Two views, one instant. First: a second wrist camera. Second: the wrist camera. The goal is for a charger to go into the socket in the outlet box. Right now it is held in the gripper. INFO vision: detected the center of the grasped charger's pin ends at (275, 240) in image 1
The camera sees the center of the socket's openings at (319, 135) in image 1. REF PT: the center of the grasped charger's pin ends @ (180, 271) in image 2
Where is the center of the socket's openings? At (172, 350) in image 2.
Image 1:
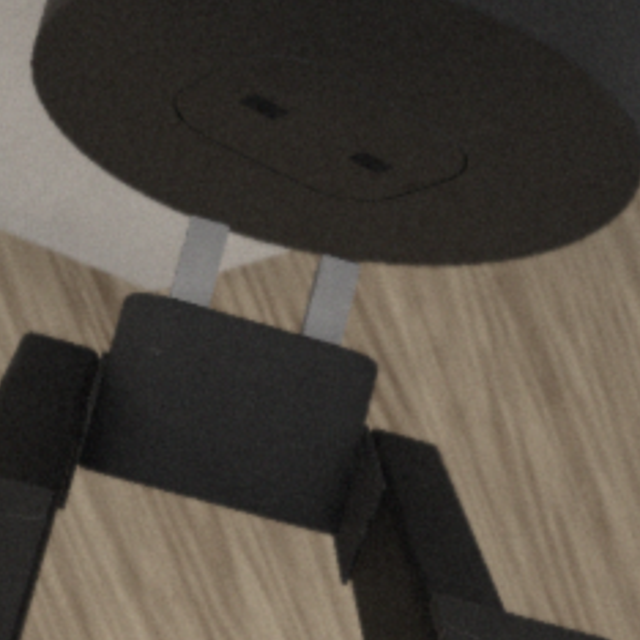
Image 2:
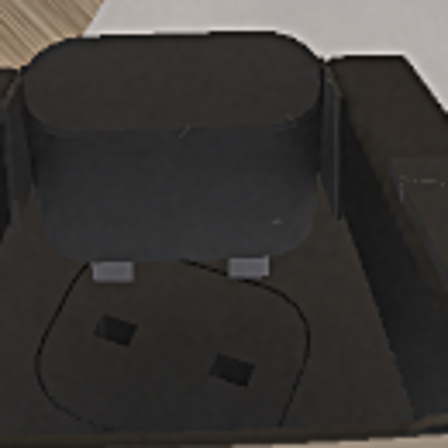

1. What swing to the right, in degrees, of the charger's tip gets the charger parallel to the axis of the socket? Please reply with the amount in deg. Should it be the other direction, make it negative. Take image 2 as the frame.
2
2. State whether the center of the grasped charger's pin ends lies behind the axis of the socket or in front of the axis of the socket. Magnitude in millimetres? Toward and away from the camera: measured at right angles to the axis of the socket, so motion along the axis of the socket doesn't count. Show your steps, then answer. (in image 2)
Image 2: tip at (180, 271), socket at (172, 350)
Image 1: tip at (275, 240), socket at (319, 135)
Let g be the gap along the axis, d the offset away from image 2's camera, and s the offset to the right in image 2
s ≈ 2.8 mm
In image 2 it looks 12.7 mm out along the axis: 0.46 g + 0.89 d - 0.01 s = 12.7
In image 1 it looks 17.6 mm out along the axis: 0.9 g + 0.44 d - 0.04 s = 17.6
Solving: g = 17.0 mm, d = 5.5 mm
=> 5.5 mm behind
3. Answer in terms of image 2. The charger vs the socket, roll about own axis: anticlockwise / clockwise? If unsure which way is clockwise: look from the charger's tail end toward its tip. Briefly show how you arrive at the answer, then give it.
Across its tip, its midline runs from (94, 273) to (267, 268)
Matched to the socket, that would run from (102, 246) to (262, 296)
So it's rolled about 24° anticlockwise
=> anticlockwise
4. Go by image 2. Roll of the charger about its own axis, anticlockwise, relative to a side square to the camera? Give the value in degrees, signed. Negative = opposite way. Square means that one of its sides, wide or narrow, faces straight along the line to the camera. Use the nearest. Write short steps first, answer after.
Across its tip, its midline runs from (94, 273) to (267, 268)
Square to the camera, that would run from (94, 275) to (266, 267)
So it's rolled about 1° clockwise
=> -1
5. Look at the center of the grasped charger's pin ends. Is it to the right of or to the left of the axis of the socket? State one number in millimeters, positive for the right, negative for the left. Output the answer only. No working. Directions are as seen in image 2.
2.8
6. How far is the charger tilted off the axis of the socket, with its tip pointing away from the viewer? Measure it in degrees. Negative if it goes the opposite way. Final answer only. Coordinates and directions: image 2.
-6
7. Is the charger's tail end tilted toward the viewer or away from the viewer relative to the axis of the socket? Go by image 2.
away
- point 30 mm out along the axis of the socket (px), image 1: (280, 310)
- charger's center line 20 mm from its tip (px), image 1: (244, 358)
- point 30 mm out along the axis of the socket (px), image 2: (162, 260)
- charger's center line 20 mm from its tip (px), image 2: (177, 191)
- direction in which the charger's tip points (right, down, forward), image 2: [0.01, 0.73, 0.68]
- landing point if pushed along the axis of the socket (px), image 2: (185, 320)
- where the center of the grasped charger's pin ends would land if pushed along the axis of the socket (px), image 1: (297, 146)
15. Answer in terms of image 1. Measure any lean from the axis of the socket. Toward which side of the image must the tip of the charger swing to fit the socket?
Left
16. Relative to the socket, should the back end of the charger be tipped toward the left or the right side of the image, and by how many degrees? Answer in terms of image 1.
Toward the right side, 2 degrees
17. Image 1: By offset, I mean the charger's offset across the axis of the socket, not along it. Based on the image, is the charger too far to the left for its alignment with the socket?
Yes
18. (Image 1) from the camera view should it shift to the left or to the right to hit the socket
to the right
